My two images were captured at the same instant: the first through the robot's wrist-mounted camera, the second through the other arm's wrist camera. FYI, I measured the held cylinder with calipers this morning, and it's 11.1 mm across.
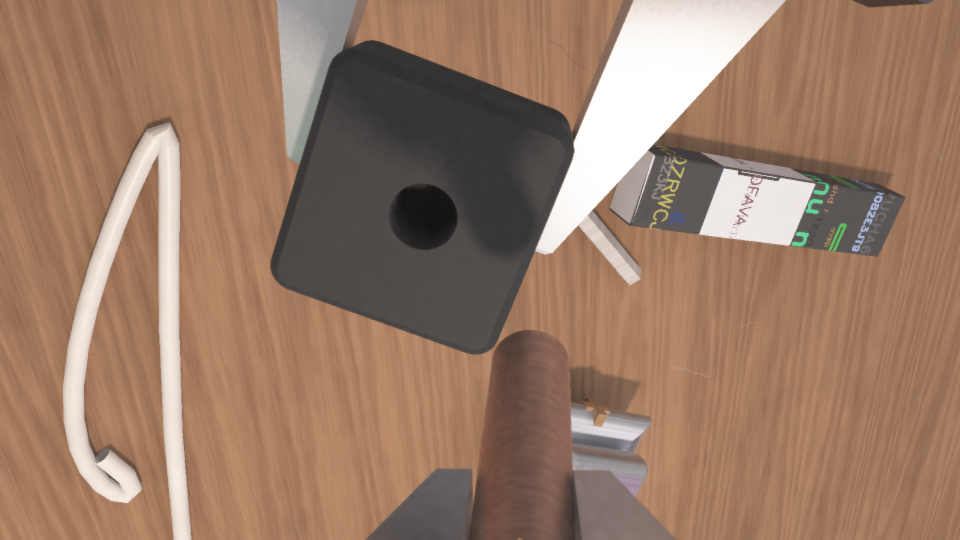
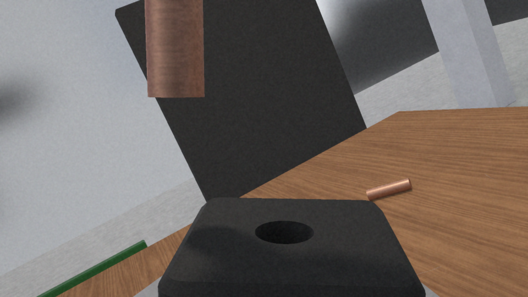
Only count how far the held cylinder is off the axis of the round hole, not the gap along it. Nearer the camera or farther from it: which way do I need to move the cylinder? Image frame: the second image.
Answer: Nearer the camera.
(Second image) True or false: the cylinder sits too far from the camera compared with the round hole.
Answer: True
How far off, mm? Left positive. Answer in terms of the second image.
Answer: 20.7 mm
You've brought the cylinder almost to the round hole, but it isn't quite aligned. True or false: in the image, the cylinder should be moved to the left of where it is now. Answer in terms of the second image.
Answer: False
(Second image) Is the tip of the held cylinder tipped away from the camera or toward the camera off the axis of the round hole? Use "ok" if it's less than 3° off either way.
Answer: toward
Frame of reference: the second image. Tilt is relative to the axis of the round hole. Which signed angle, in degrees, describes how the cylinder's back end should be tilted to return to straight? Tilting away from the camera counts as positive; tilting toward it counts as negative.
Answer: -5°
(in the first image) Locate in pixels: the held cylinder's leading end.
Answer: (530, 363)
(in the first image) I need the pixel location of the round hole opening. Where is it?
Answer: (423, 217)
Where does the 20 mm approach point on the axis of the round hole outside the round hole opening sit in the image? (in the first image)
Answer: (406, 256)
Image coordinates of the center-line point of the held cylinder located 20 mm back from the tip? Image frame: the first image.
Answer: (526, 449)
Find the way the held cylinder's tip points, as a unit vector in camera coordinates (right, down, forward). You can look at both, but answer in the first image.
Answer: [0.07, -0.41, 0.91]
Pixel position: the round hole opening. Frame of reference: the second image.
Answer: (284, 231)
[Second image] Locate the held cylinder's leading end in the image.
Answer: (176, 96)
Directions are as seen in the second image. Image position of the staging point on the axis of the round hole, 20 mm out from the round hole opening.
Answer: (285, 130)
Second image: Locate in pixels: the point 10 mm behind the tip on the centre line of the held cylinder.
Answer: (175, 45)
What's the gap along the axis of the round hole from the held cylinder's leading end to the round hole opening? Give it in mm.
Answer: 25.2 mm
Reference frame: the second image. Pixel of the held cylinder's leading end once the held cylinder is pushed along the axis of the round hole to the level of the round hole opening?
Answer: (181, 216)
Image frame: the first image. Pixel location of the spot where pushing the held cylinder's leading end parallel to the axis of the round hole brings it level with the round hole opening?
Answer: (530, 298)
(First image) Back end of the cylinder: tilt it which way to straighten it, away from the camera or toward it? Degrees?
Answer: Toward the camera, 5°
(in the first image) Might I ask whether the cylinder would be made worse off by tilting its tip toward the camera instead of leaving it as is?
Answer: Yes
